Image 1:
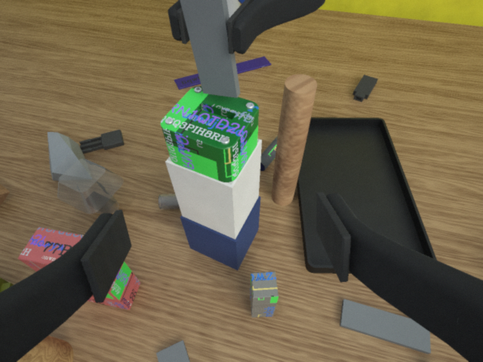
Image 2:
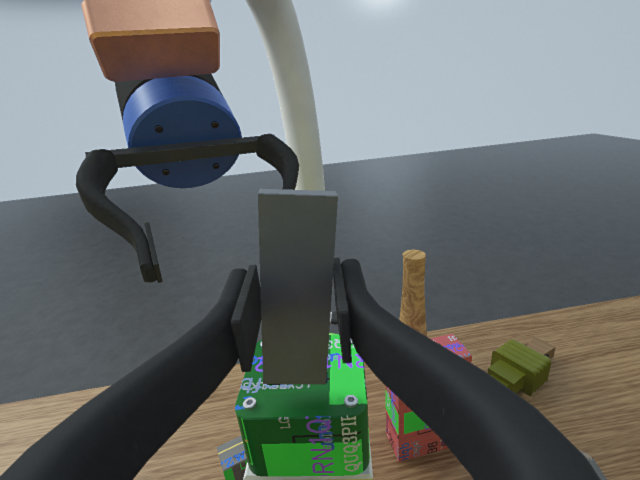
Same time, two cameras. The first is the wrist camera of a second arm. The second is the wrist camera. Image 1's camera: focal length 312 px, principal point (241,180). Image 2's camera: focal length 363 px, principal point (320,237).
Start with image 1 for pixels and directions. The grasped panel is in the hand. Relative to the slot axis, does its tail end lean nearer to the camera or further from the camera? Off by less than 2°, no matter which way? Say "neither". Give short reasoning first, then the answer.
If it were straight, the grasped panel would be seen about 53° from end-on
It's seen about 57° from end-on
Its tail end leans 57 - 53 = 4° further from the camera, so its lower end points nearer to the camera
Final answer: Further
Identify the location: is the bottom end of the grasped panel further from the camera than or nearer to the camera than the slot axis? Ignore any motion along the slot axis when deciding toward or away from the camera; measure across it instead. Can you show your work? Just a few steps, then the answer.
Image 1: lower end at (221,93), slot at (217,111)
Image 2: lower end at (294,379), slot at (297,378)
Let g be the gap along the axis, d the offset away from image 1's camera, and s the offset to the right in image 1
s ≈ 3.4 mm
In image 1 it looks 9.3 mm out along the axis: 0.77 g + 0.64 d - 0.01 s = 9.3
In image 2 it looks -0.2 mm out along the axis: 0.72 g - 0.65 d - 0.24 s = -0.2
Solving: g = 6.7 mm, d = 6.5 mm
Final answer: Further
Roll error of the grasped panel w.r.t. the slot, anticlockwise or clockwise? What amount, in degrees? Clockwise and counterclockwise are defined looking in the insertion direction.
Anticlockwise, 4°
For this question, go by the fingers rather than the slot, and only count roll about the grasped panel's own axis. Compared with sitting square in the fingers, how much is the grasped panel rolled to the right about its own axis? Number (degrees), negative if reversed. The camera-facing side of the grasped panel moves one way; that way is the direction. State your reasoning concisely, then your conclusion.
Across its lower end, its midline runs from (205,91) to (238,95)
Square in the fingers, that would run from (205,91) to (238,95)
So it's rolled about 0°
Final answer: 0
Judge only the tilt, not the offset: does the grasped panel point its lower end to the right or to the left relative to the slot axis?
Right
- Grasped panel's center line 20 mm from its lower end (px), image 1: (214,59)
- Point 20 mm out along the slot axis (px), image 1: (214,80)
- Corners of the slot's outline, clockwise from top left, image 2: (269,374), (327,372), (327,383), (266,385)
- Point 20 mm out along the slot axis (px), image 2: (291,333)
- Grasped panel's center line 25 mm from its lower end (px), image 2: (296,318)
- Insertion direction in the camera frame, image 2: [0.08, 0.91, 0.40]
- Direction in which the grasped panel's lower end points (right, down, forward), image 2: [-0.04, 0.92, 0.40]
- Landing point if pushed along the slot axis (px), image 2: (297,394)
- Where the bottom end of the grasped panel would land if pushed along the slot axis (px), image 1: (222,103)
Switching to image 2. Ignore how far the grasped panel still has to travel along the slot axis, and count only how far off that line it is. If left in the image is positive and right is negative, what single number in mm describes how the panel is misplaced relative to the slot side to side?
+1.0 mm
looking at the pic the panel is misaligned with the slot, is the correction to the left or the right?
to the right
